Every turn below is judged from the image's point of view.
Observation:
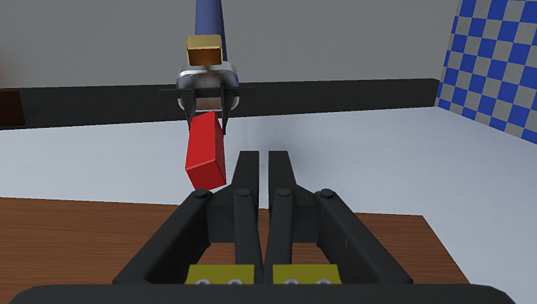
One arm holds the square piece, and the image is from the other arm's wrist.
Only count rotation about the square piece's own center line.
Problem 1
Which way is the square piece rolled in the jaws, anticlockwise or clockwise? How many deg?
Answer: Anticlockwise, 18 degrees
